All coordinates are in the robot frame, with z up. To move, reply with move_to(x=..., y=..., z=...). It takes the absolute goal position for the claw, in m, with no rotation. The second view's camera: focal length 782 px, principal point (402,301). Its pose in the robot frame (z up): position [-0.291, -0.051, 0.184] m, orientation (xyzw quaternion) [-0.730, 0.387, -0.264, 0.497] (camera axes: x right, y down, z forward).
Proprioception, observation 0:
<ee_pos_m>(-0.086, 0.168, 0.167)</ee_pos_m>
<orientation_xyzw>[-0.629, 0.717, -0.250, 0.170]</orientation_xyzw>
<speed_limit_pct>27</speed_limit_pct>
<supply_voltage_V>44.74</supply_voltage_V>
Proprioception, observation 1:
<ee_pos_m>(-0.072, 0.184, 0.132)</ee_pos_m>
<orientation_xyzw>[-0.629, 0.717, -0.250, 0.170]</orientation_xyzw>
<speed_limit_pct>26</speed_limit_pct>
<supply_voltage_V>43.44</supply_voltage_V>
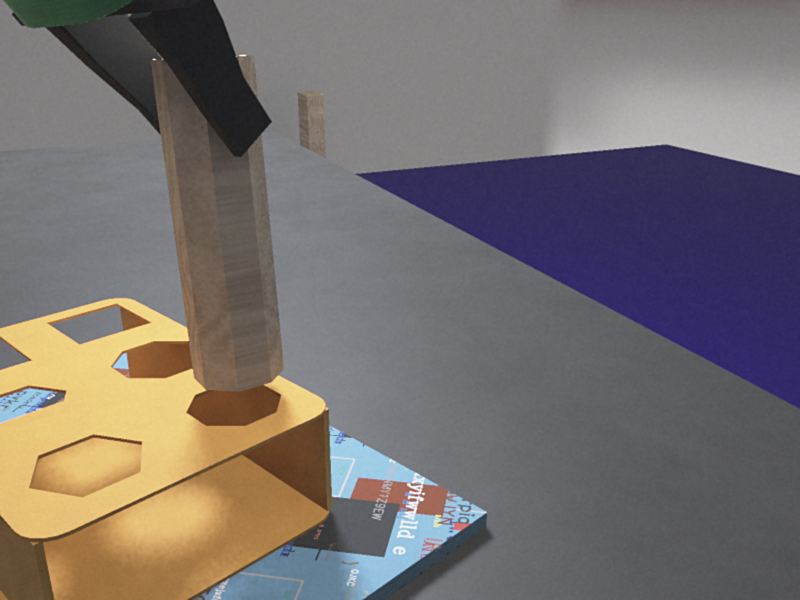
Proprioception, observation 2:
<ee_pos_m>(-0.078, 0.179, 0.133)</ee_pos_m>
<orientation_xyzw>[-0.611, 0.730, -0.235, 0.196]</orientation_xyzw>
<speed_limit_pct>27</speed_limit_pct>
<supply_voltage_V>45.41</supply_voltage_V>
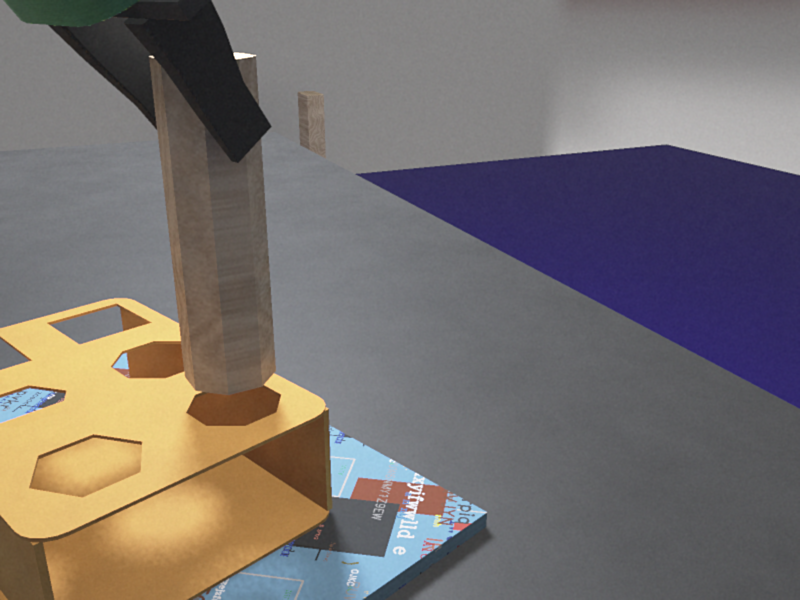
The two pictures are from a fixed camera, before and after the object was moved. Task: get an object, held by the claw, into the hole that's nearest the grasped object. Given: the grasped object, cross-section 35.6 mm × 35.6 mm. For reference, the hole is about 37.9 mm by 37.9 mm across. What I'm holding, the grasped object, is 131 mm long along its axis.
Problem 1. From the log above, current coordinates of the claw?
(-0.078, 0.179, 0.133)
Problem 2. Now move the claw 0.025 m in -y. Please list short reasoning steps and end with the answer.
Now at (-0.078, 0.179, 0.133)
Move by (0.000, -0.025, 0.000)
x: -0.078 + 0.000 = -0.078
y: 0.179 - 0.025 = 0.154
z: 0.133 + 0.000 = 0.133
So: move_to(x=-0.078, y=0.154, z=0.133)
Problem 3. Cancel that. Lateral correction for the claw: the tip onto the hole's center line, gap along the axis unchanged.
move_to(x=-0.083, y=0.173, z=0.133)
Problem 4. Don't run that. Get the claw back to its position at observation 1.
move_to(x=-0.072, y=0.184, z=0.132)
